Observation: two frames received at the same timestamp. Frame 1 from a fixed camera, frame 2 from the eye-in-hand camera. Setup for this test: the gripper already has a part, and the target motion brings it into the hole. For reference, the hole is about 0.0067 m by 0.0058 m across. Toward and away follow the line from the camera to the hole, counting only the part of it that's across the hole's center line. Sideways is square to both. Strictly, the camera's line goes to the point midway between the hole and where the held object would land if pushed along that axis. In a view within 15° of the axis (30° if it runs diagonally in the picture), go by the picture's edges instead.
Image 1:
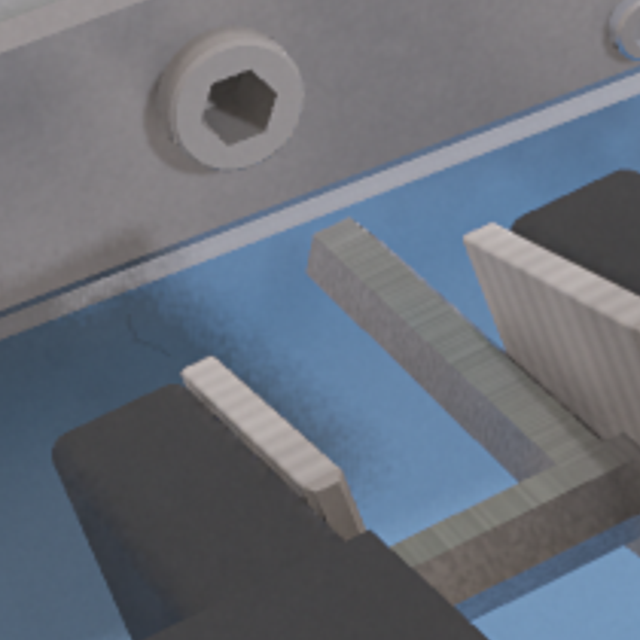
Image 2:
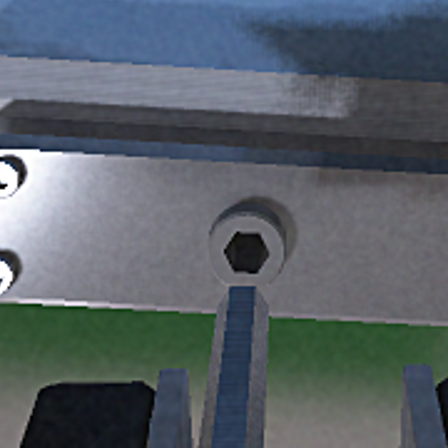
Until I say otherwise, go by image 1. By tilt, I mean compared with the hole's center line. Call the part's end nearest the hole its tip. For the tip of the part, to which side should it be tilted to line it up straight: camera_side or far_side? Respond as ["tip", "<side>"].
["tip", "camera_side"]
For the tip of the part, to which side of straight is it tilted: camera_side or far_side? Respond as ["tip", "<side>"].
["tip", "far_side"]
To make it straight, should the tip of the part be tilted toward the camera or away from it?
The tip should be tilted 5° toward the camera.
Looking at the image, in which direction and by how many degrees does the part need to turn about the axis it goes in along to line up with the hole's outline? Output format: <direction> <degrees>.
clockwise 4
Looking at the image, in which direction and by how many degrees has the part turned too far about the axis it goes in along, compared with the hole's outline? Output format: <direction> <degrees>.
counterclockwise 4
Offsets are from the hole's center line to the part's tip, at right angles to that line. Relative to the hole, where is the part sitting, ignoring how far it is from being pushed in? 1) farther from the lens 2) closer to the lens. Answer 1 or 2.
1
